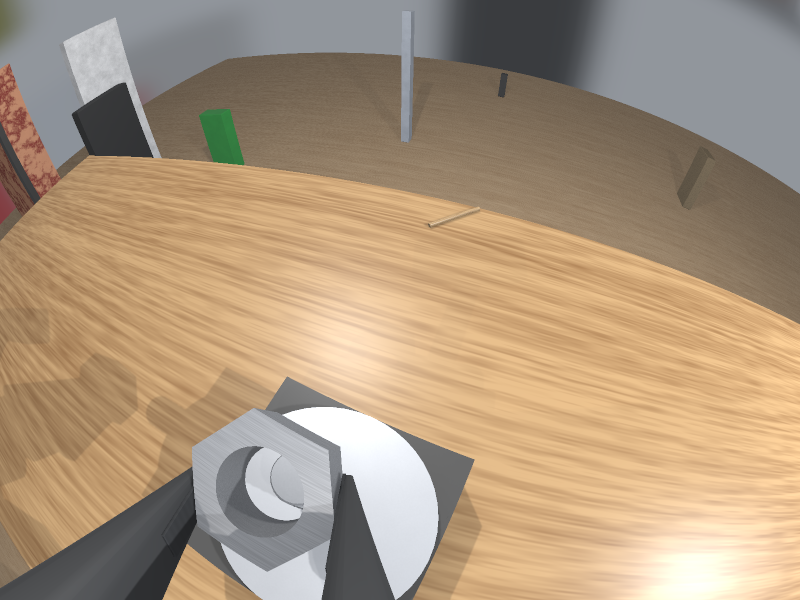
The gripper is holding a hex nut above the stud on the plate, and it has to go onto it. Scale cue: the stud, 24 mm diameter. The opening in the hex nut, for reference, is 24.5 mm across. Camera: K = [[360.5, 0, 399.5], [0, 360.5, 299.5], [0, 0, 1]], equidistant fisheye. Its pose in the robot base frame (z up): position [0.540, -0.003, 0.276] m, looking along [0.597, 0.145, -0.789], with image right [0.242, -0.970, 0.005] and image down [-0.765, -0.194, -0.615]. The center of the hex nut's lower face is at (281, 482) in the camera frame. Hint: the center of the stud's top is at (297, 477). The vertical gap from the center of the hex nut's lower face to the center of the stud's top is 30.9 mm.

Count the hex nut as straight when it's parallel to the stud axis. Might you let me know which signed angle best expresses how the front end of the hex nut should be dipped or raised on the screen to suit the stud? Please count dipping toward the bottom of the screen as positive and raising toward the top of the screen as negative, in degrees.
+17°

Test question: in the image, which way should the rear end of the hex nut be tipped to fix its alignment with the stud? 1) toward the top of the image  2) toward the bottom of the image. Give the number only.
1

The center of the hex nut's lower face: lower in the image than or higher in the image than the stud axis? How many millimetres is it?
Lower, 7.3 mm

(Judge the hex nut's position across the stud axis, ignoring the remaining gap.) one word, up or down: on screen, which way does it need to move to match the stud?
up

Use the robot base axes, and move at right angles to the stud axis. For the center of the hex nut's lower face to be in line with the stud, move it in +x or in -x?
+x

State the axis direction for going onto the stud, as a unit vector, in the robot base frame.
[0.00, 0.00, -1.00]

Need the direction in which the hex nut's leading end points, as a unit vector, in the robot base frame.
[0.29, 0.08, -0.95]
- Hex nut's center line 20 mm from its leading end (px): (258, 492)
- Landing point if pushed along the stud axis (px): (305, 495)
